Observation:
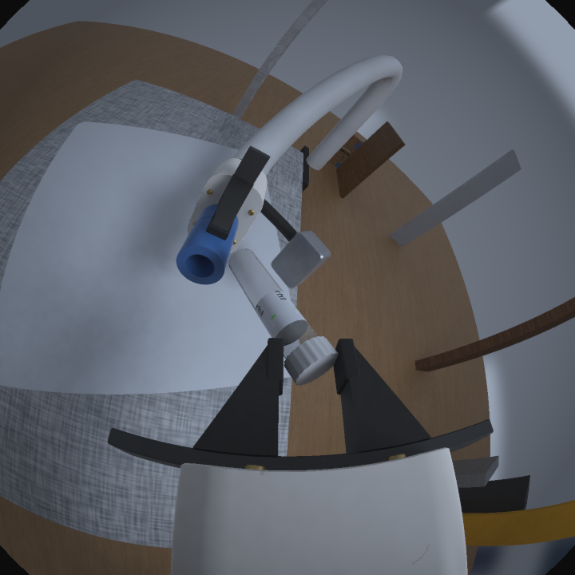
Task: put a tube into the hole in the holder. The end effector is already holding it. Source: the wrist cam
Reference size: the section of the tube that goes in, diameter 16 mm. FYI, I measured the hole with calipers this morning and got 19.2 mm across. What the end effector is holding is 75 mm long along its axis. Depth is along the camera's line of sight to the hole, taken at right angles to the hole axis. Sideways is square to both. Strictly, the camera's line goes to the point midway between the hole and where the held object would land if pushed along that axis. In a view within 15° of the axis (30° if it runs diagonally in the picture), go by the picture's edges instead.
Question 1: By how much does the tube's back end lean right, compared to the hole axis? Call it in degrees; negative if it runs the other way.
27
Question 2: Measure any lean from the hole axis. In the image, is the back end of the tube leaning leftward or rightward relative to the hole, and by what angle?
Rightward, 27°
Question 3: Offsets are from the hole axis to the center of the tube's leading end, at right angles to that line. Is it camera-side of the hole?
Yes.
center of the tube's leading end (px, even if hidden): (241, 260)
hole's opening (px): (199, 266)
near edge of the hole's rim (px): (202, 255)
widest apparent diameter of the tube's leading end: 25 px
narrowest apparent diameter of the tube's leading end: 19 px
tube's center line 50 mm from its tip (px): (285, 324)
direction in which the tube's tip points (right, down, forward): [-0.50, -0.62, 0.61]
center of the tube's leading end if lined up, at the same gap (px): (197, 272)
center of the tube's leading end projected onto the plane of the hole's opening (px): (243, 253)
